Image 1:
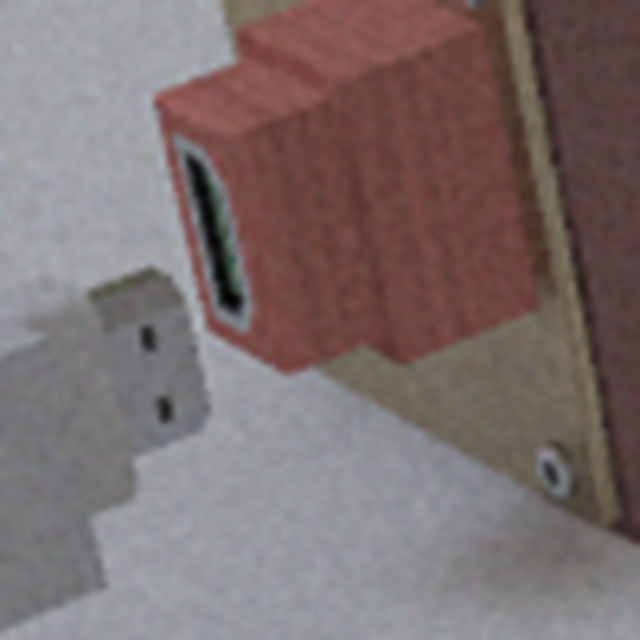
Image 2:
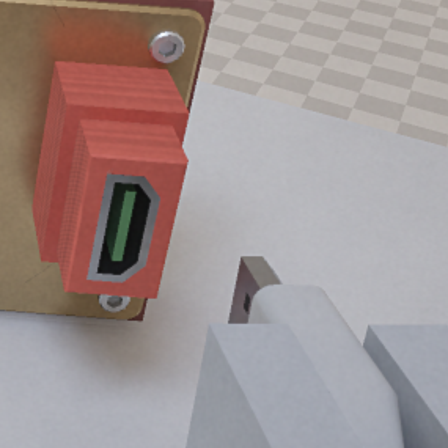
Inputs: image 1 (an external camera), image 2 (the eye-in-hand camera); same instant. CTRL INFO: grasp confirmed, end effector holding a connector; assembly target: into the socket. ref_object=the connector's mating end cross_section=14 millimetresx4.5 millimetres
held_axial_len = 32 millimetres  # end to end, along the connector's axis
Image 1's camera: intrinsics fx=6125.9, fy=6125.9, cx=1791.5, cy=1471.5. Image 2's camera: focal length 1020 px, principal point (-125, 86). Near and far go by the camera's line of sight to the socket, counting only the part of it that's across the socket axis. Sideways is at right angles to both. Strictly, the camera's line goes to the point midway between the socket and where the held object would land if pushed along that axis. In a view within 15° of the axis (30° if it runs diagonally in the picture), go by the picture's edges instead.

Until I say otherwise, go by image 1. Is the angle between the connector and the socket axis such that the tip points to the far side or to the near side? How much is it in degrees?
far side, 4°

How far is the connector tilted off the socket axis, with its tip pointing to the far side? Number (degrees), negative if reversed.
4

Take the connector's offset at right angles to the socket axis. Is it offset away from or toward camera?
Toward

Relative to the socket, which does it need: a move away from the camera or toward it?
away

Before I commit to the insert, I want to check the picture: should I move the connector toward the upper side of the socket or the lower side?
Move it toward the upper side in the picture.

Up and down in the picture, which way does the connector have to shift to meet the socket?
Up

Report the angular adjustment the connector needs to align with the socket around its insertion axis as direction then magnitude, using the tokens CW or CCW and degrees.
CW 3
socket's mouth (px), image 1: (217, 237)
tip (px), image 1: (185, 350)
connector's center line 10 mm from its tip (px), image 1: (82, 391)
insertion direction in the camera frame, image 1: [0.73, -0.44, 0.52]
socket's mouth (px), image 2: (124, 230)
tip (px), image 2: (248, 302)
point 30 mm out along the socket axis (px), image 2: (173, 387)
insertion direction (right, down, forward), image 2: [0.04, -0.44, 0.90]
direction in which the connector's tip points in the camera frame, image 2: [-0.01, -0.41, 0.91]
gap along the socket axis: 11.8 mm
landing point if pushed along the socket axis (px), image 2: (223, 247)
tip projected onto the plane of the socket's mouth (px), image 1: (306, 301)
